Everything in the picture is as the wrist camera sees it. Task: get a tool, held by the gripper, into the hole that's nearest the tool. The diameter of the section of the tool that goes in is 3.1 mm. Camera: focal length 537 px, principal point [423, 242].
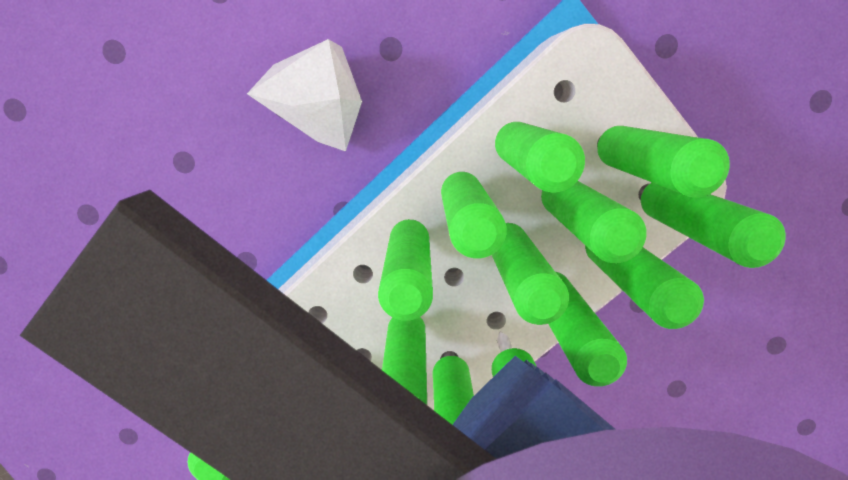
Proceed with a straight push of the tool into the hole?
Yes. It's lined up and straight, so guide it straight in.
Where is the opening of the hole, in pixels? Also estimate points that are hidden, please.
[496, 320]
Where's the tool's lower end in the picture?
[500, 332]
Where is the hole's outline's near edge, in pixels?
[493, 312]
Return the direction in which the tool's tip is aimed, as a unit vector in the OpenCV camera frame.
[-0.02, -0.26, 0.97]
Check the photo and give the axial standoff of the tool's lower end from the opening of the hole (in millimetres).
8.4 mm
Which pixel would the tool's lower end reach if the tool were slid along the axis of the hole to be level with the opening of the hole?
[495, 318]
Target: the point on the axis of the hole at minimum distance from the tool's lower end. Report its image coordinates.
[500, 334]
